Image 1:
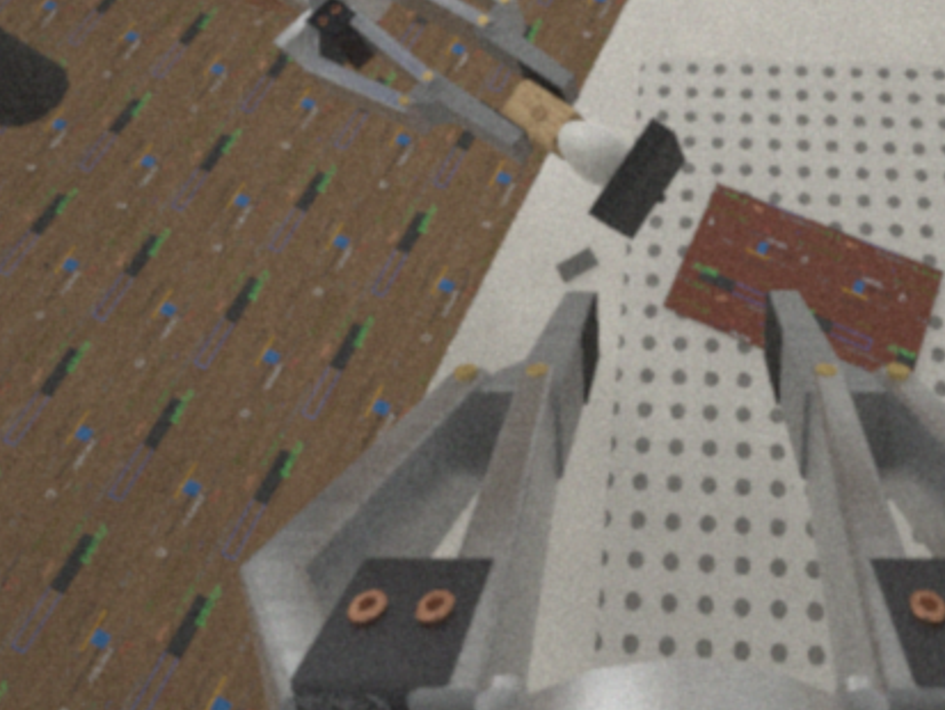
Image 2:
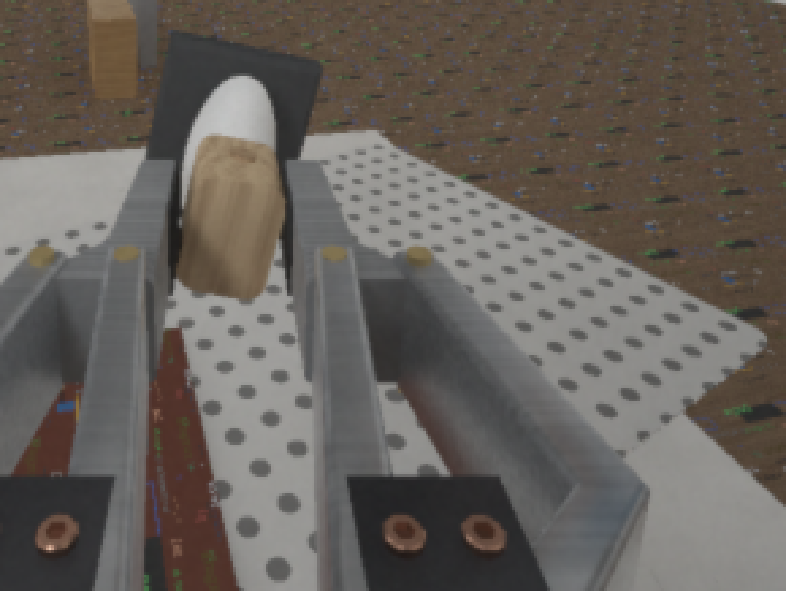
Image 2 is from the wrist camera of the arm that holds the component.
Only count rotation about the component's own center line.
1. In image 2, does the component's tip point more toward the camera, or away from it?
away
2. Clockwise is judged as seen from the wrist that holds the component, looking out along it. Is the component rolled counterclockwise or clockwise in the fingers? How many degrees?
clockwise, 13 degrees
